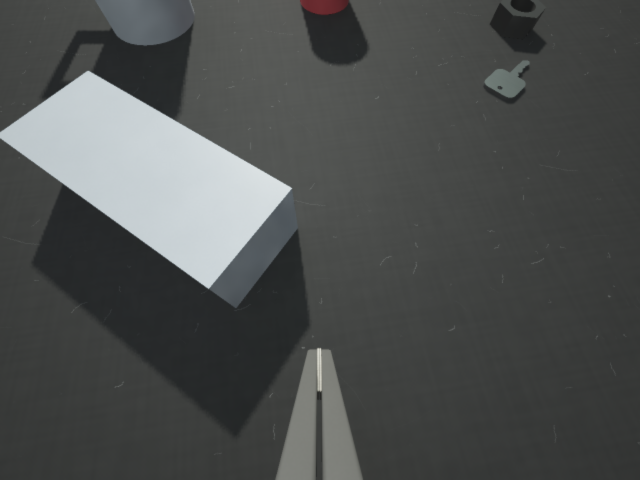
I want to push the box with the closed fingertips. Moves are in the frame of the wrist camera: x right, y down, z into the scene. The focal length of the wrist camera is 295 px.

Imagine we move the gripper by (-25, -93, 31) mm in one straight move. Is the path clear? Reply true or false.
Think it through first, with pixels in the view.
Path of the gripper's tip: (319, 352) to (271, 149)
Height above the table: 33 mm to 41 mm
After 64 mm, a finger hits the box at (276, 209).
Answer: false
